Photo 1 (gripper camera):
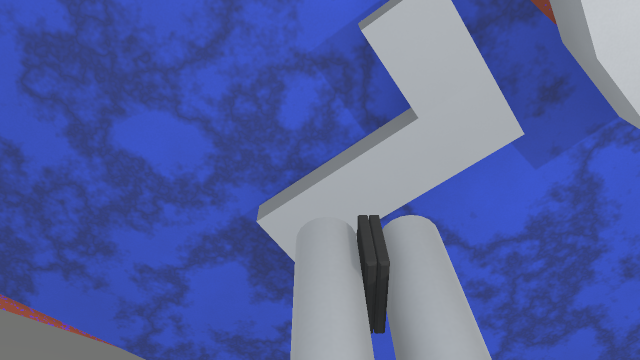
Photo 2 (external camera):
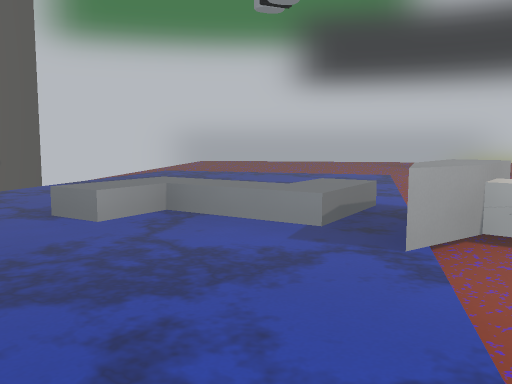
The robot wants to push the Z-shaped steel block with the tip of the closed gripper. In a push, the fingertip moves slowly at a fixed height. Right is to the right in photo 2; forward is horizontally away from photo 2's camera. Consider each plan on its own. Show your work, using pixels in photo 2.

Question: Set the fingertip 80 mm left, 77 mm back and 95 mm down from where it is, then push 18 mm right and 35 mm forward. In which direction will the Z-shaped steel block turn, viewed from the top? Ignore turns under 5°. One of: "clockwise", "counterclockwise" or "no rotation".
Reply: Center of mass: [227, 196]
Path: [62, 212] to [137, 200]
Looking along the push, its line passes 29 mm left of the center of mass.
Pushing on the left turns it clockwise.
Answer: clockwise

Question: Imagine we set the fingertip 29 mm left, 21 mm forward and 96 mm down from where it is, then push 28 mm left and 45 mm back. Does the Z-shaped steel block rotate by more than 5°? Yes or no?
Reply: Center of mass: [227, 196]
Path: [223, 189] to [159, 198]
Looking along the push, its line passes 31 mm right of the center of mass.
Pushing on the right turns it counterclockwise.
Answer: Yes

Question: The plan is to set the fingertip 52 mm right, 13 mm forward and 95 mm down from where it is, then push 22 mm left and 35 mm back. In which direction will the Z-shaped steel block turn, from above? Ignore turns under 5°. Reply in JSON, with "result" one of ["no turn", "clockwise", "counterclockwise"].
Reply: Center of mass: [227, 196]
Path: [365, 188] to [338, 195]
Looking along the push, its line passes 42 mm left of the center of mass.
Pushing on the left turns it clockwise.
Answer: {"result": "clockwise"}

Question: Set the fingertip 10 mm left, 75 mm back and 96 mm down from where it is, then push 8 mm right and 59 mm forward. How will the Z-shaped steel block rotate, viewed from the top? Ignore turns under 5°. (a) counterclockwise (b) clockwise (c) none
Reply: Center of mass: [227, 196]
Path: [256, 215] to [272, 196]
Looking along the push, its line passes 19 mm right of the center of mass.
Pushing on the right turns it counterclockwise.
Answer: a

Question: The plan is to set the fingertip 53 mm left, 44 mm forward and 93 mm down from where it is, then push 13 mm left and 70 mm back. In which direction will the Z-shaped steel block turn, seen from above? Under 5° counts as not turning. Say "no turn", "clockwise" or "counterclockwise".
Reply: Center of mass: [227, 196]
Path: [187, 179] to [137, 191]
Looking along the push, its line passes 43 mm right of the center of mass.
Pushing on the right turns it counterclockwise.
Answer: counterclockwise
